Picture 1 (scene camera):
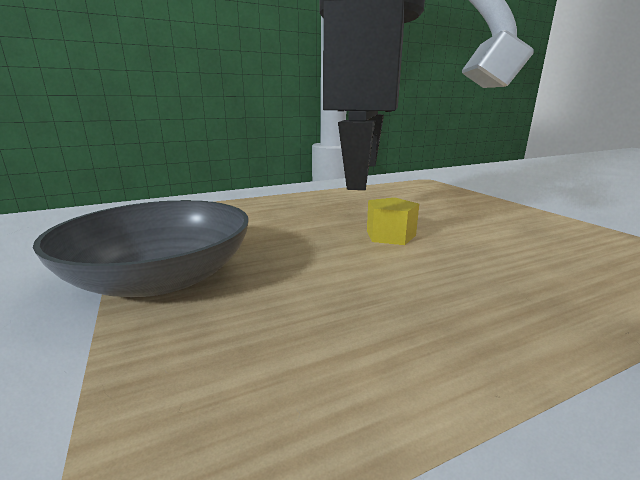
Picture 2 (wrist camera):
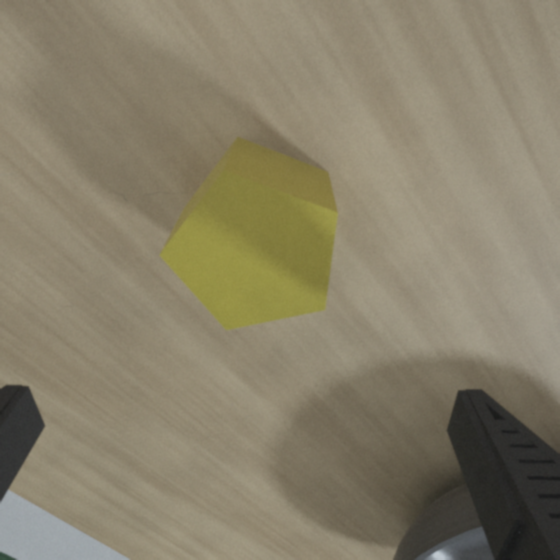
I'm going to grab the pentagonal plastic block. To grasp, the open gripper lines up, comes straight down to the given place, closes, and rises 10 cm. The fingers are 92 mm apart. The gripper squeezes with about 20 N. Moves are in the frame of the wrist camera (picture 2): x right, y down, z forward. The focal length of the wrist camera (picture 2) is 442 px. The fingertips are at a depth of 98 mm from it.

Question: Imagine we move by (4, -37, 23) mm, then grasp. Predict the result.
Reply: It's held firmly, and lifts cleanly.
